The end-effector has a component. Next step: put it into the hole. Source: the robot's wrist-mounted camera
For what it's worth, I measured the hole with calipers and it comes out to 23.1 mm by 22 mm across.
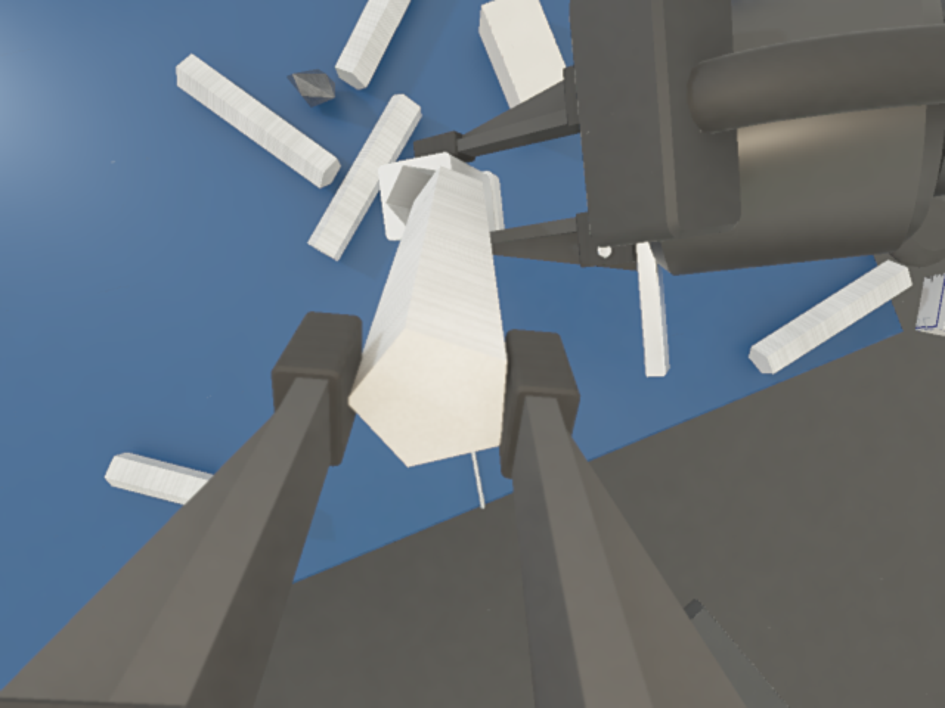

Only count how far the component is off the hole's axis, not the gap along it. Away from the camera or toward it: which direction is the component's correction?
Away from the camera.
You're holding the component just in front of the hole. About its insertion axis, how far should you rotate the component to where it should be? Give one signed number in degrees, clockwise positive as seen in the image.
-12°
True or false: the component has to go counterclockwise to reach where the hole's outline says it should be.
True.
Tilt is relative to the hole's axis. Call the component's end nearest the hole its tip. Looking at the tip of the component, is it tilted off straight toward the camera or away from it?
Away
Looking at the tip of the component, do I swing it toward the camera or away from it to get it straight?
Toward
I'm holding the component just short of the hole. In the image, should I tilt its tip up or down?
Down
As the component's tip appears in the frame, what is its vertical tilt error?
Tip tilted up
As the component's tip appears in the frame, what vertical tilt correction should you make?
Tip tilted down
